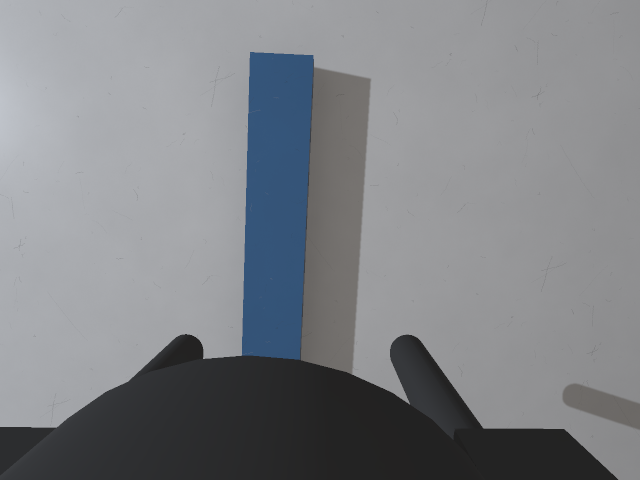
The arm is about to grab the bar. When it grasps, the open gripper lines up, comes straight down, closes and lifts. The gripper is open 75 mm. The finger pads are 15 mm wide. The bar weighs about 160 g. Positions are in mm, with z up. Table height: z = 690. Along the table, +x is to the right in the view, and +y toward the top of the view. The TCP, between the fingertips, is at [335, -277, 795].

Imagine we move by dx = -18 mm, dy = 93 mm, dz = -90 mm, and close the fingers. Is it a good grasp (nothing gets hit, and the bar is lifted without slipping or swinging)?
Yes.

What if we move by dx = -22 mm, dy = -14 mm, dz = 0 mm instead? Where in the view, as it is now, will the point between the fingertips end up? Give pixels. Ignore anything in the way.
[243, 386]

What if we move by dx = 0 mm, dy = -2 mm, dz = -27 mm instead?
[300, 332]

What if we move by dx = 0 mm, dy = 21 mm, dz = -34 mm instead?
[301, 283]

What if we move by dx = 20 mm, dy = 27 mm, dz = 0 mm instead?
[346, 286]

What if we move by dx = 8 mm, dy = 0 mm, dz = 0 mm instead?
[315, 352]

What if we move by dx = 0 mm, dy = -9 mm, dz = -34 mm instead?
[301, 341]

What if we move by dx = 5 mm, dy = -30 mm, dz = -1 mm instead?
[308, 419]

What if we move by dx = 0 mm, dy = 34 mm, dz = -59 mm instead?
[303, 249]
